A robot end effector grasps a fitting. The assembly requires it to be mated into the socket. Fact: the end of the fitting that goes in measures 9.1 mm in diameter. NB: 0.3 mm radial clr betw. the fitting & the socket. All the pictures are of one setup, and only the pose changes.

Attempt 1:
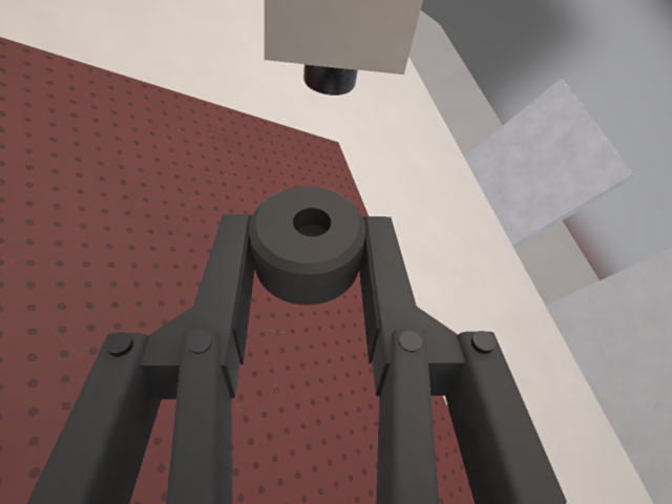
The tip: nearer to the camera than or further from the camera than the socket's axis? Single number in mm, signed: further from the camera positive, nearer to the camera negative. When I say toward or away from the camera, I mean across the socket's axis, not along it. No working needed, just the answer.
-2.9
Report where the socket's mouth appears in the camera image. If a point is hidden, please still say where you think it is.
[312, 221]
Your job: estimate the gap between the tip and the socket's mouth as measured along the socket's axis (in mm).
39.4

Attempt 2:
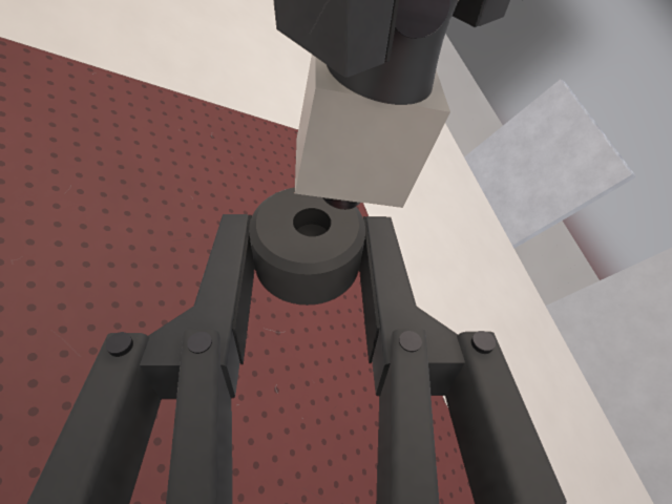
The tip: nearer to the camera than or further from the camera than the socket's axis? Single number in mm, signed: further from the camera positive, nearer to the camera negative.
-6.4
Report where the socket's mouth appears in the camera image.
[312, 221]
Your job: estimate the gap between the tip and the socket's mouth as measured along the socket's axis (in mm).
16.4

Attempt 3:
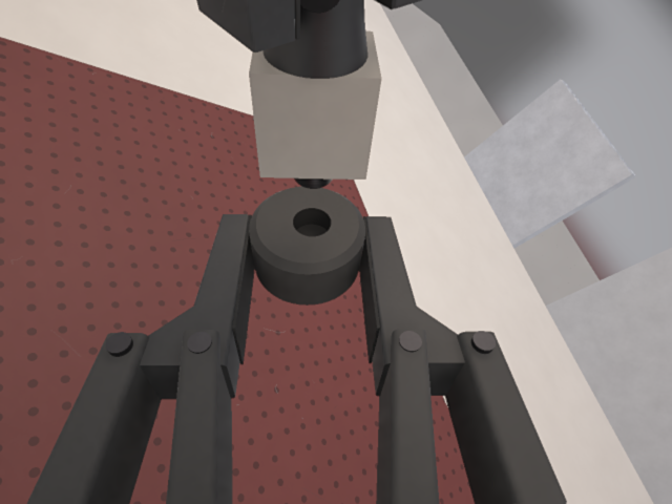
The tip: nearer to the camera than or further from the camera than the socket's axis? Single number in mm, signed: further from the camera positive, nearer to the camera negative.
0.0
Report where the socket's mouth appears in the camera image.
[312, 221]
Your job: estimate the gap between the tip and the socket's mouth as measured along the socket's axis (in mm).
15.5

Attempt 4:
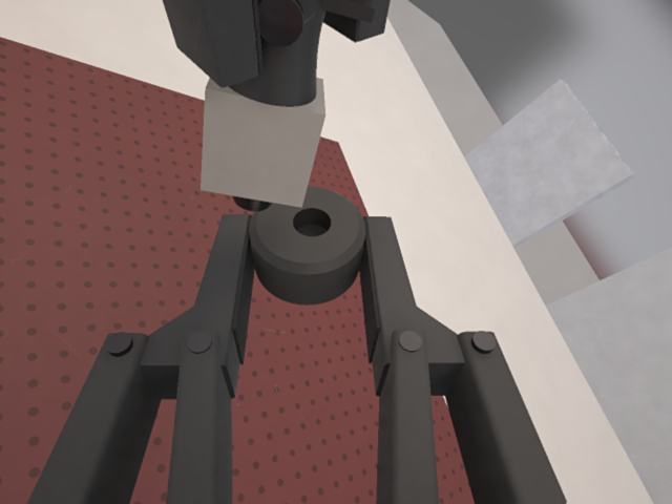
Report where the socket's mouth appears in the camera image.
[312, 221]
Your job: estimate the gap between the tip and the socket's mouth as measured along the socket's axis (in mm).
8.3

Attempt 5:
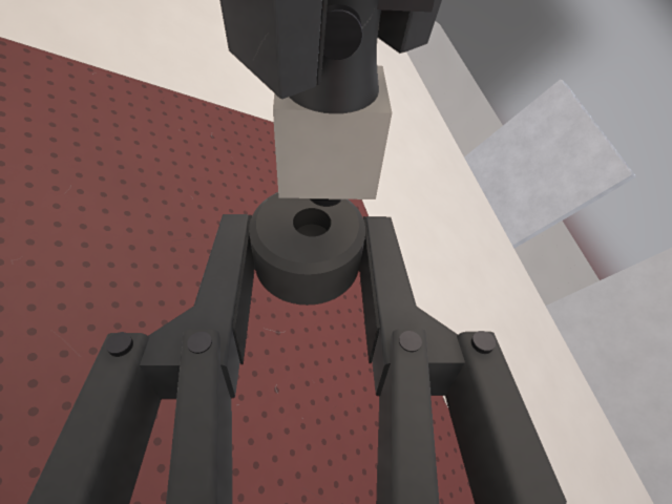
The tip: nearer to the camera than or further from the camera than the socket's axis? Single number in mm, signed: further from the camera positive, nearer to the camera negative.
2.0
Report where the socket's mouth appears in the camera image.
[312, 221]
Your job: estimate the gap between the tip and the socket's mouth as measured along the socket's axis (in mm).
8.0
